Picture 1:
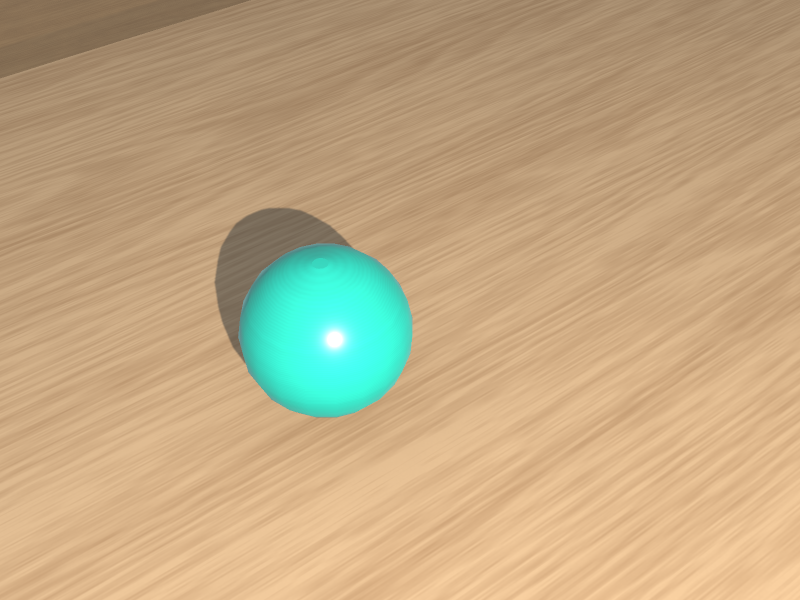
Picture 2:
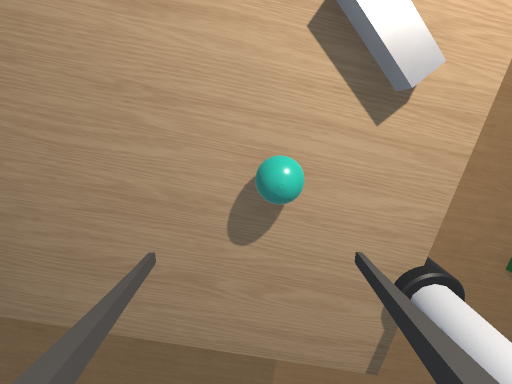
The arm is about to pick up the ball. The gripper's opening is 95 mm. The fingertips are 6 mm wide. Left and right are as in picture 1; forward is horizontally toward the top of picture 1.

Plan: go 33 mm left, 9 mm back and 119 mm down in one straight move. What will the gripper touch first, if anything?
Nothing
